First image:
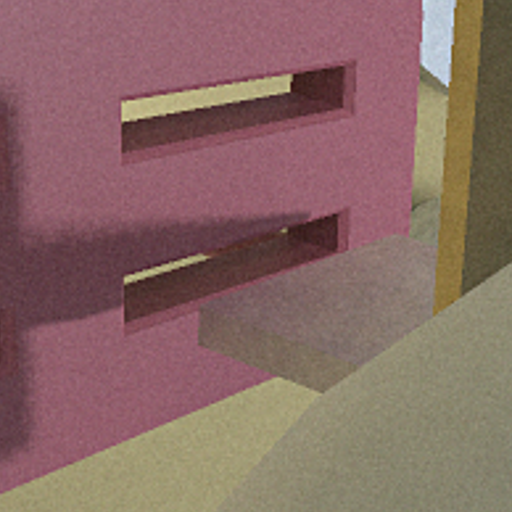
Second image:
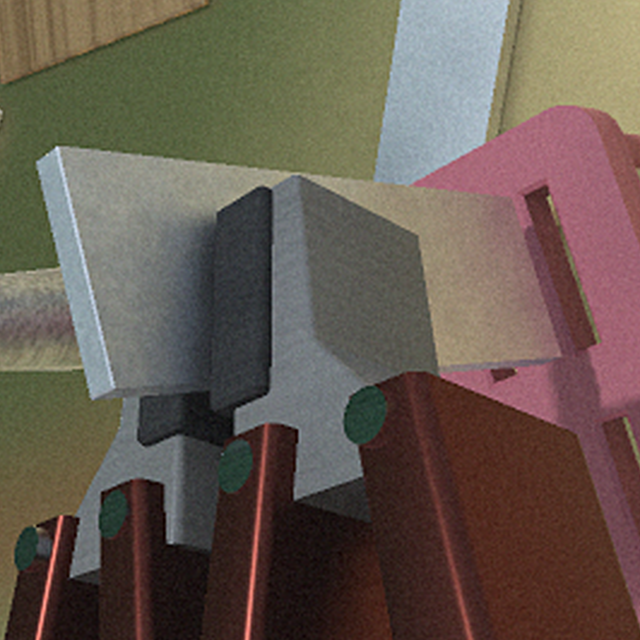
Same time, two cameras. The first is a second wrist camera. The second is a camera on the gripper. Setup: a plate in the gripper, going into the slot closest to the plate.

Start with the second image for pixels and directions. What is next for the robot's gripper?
Swing the plate's back end 2° toward the bottom of the picture, pivoting on its leading end. Shift the plate 1.5 mm toward the top of the picture and 0.5 mm nearer to the camera. Then push it straight in.
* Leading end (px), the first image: (303, 283)
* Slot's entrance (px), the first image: (246, 265)
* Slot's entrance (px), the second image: (559, 267)
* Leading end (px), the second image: (526, 280)
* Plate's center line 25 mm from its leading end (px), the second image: (412, 278)
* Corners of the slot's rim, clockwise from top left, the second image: (520, 195), (544, 183), (598, 342), (573, 352)
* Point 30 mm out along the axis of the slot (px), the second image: (425, 273)
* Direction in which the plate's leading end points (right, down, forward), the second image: [0.67, -0.02, 0.74]
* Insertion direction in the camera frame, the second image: [0.68, -0.06, 0.73]
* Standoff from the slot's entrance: 7.4 mm
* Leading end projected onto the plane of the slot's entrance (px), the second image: (556, 279)
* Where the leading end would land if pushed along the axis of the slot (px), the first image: (235, 258)
